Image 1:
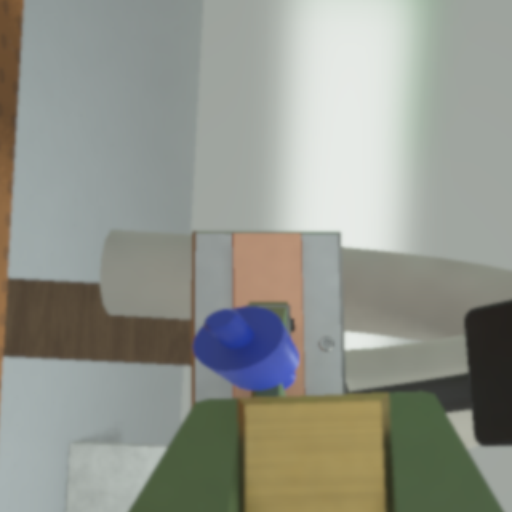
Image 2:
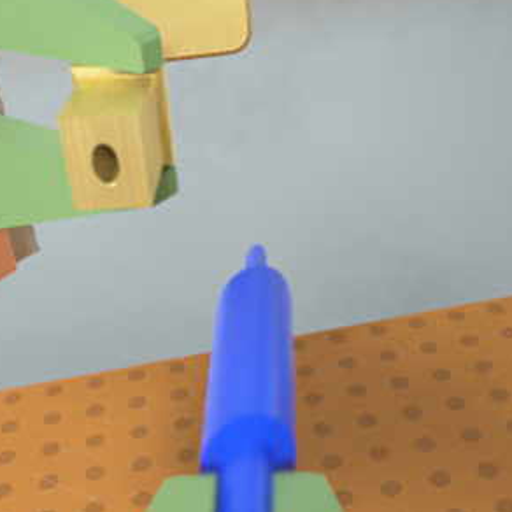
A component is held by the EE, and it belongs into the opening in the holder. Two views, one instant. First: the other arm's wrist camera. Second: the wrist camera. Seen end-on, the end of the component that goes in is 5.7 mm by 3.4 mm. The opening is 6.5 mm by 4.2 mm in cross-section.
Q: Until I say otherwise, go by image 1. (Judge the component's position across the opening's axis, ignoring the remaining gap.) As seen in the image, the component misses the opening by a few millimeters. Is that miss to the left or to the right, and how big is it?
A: To the left, 16 mm
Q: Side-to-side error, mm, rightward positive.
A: -16 mm
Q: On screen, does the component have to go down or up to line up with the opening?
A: Down
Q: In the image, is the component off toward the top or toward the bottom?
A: Top
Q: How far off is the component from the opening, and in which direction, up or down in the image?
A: 22 mm up
